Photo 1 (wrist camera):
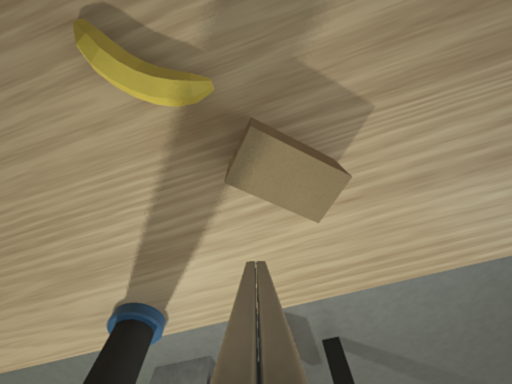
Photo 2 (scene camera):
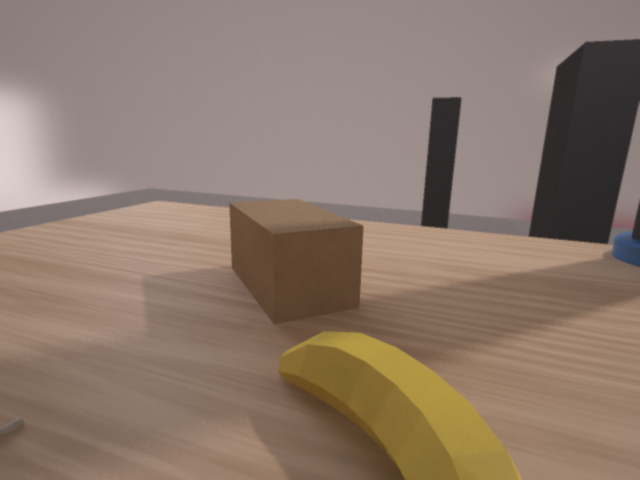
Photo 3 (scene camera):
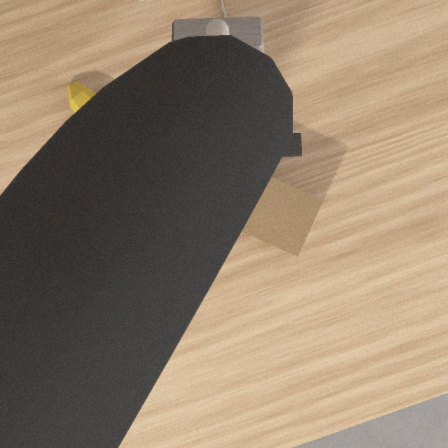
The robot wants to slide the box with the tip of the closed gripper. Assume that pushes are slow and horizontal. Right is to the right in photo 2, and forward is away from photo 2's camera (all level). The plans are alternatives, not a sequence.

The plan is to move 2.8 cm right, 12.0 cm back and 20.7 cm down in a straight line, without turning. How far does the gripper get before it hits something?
About 20.3 cm

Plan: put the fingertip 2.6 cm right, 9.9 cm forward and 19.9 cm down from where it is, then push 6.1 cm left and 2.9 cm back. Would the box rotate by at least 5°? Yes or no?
Yes

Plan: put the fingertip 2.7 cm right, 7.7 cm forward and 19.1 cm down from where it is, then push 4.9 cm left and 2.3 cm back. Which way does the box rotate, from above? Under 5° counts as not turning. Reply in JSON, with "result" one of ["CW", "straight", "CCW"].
{"result": "CCW"}

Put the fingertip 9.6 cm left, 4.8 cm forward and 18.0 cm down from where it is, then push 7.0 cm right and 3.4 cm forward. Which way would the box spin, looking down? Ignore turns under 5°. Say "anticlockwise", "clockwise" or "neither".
clockwise
